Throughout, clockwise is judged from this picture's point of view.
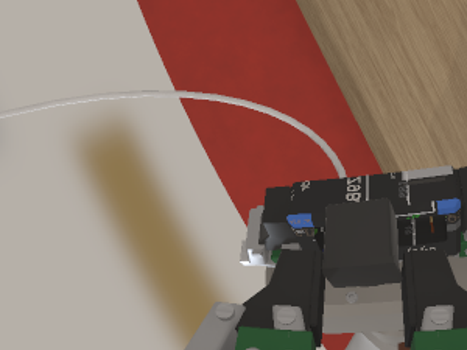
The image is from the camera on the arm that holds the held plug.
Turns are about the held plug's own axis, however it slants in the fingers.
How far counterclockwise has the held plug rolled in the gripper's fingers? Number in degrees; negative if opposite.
13
